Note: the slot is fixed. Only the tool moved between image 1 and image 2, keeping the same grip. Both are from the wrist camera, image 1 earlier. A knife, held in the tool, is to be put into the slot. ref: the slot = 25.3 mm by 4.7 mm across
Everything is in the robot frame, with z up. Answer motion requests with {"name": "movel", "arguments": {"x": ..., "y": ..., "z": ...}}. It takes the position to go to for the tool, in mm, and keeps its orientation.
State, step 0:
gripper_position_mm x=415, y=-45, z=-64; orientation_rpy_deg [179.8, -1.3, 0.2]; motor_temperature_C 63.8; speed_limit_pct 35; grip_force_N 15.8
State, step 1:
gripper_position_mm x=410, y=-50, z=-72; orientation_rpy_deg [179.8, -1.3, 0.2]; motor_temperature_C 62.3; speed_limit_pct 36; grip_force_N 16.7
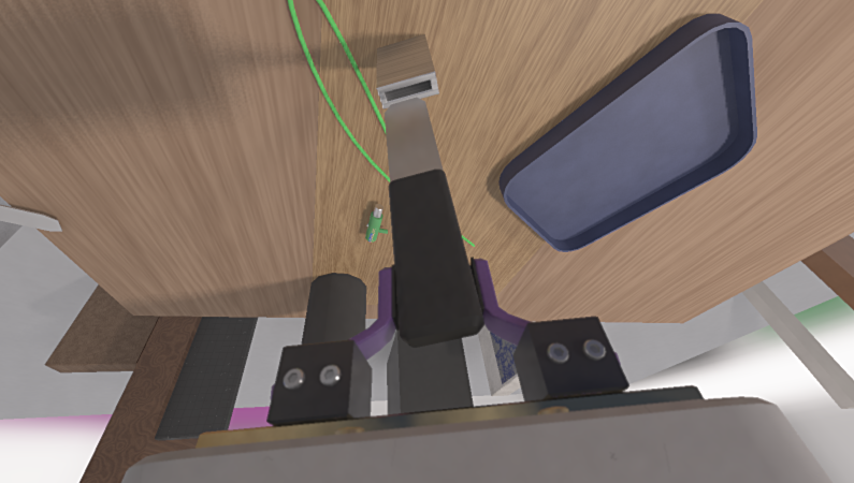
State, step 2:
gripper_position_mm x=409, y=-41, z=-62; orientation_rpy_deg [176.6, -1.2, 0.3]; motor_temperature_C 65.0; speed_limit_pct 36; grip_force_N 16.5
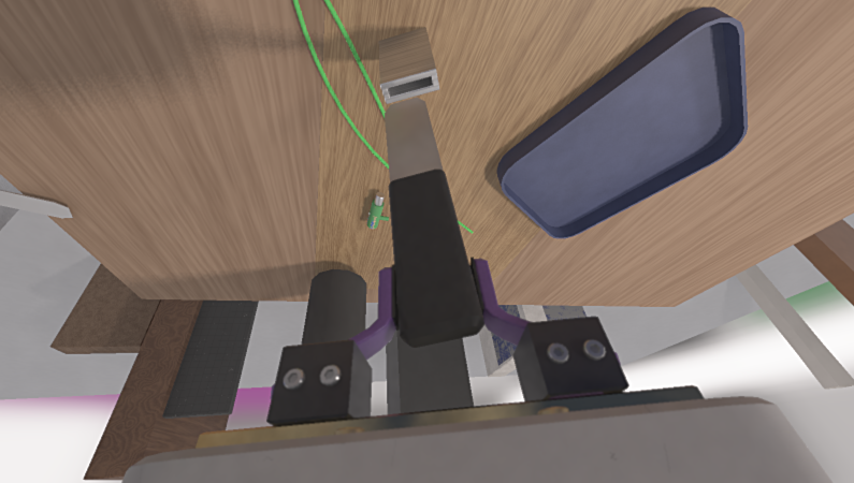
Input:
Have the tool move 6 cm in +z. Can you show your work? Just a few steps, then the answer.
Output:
Now at x=409, y=-41, z=-62
Move by x=0, y=0, z=60
x: 409 + 0 = 409
y: -41 + 0 = -41
z: -62 + 60 = -2
=> {"name": "movel", "arguments": {"x": 409, "y": -41, "z": -2}}

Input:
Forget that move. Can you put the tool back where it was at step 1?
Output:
{"name": "movel", "arguments": {"x": 410, "y": -50, "z": -72}}
